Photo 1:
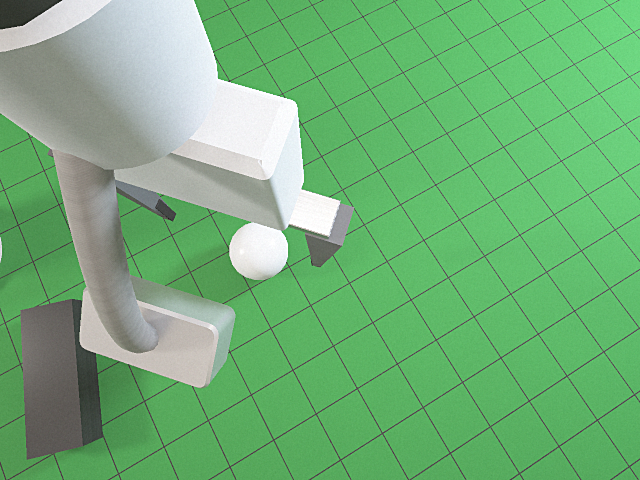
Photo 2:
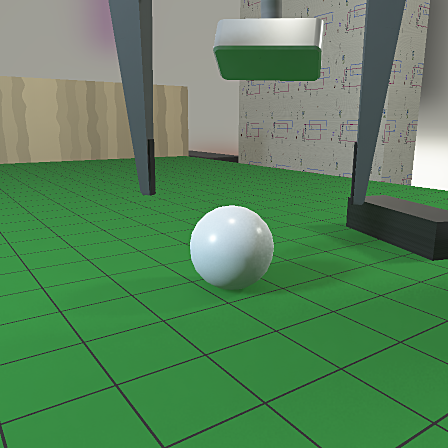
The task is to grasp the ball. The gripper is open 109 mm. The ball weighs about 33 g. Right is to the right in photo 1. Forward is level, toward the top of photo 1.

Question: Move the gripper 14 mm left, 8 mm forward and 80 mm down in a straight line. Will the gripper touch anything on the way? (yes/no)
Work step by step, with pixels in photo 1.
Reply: Path of the gripper's tip: (242, 239) to (244, 252)
Height above the table: 52 mm to -28 mm
After 53 mm, a finger hits the table at (183, 233).
Answer: yes
